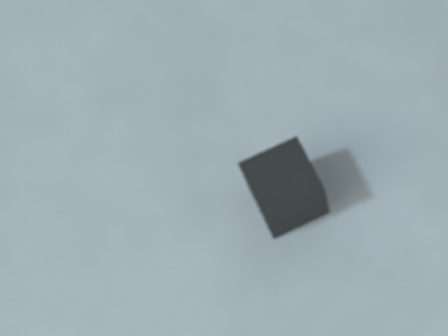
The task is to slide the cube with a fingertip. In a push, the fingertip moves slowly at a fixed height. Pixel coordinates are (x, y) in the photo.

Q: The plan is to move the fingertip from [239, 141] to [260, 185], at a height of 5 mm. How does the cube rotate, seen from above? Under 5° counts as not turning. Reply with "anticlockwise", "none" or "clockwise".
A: anticlockwise
